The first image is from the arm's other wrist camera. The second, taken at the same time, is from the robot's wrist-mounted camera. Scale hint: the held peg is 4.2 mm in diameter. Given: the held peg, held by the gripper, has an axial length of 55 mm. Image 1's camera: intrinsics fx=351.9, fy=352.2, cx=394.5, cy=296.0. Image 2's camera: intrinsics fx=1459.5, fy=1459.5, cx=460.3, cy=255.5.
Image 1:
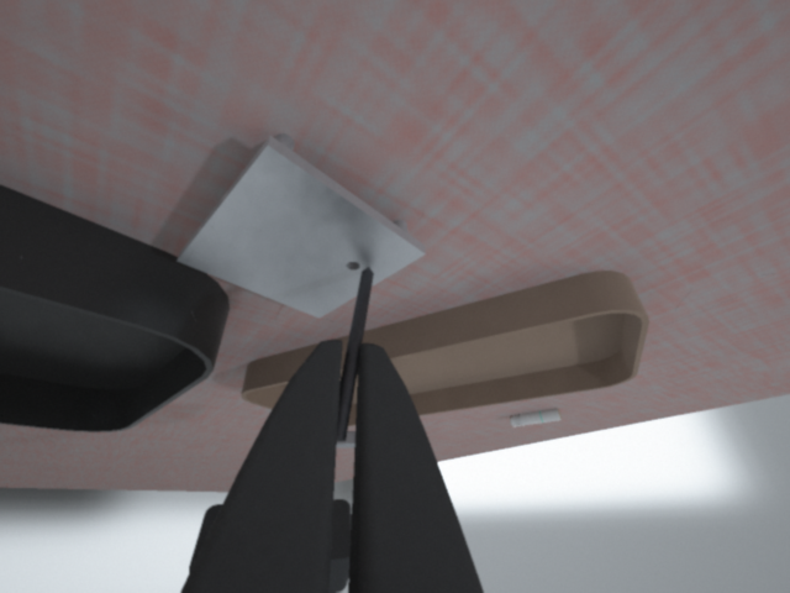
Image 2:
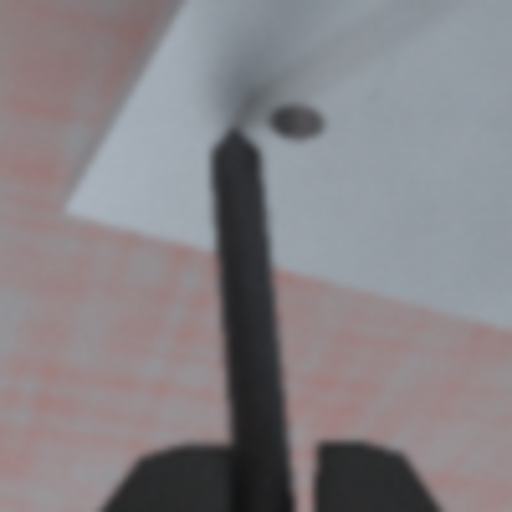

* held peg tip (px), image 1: [368, 267]
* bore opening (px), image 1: [353, 265]
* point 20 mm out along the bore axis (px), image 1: [350, 318]
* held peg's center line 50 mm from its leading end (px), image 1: [340, 420]
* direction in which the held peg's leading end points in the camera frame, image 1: [0.10, -0.82, 0.56]
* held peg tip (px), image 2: [233, 131]
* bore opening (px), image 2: [297, 122]
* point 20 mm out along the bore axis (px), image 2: [287, 342]
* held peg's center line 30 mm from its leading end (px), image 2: [262, 472]
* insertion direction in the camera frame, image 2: [-0.02, -0.84, 0.54]
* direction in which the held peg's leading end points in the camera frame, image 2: [-0.15, -0.83, 0.54]
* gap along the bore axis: 0.2 mm
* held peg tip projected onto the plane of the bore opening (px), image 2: [233, 128]
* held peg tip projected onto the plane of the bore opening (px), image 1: [368, 267]

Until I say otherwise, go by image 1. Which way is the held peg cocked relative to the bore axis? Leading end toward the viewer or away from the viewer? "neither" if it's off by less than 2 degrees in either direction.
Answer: neither

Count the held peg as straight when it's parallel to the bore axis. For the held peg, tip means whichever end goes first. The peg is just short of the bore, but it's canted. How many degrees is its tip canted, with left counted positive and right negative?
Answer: -7°

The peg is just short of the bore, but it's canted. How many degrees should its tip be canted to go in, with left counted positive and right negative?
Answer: +7°
